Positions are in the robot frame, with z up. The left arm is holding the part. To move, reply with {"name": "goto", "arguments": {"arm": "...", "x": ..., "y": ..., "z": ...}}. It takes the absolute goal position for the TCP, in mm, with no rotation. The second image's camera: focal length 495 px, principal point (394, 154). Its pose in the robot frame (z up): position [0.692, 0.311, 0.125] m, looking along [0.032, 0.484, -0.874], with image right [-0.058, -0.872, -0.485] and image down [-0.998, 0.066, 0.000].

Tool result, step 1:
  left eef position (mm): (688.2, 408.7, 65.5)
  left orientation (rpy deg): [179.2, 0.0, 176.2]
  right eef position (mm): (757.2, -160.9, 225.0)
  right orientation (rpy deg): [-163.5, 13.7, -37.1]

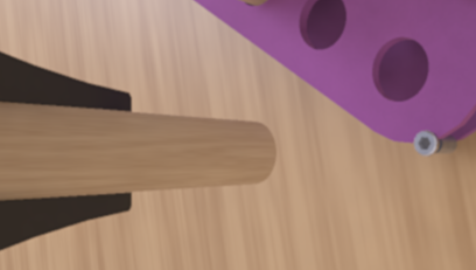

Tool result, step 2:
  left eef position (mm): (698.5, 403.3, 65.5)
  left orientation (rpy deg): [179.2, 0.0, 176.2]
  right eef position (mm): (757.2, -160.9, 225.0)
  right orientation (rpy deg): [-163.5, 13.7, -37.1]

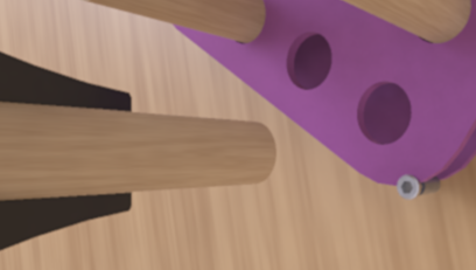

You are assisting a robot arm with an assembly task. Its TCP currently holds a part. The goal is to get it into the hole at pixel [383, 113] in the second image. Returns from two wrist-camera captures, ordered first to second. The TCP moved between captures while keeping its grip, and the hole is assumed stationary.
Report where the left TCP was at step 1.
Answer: (688.2, 408.7, 65.5)
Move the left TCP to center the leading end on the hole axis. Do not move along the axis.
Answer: {"name": "goto", "arguments": {"arm": "left", "x": 707.0, "y": 378.1, "z": 65.5}}
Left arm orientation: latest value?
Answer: [179.2, 0.0, 176.2]
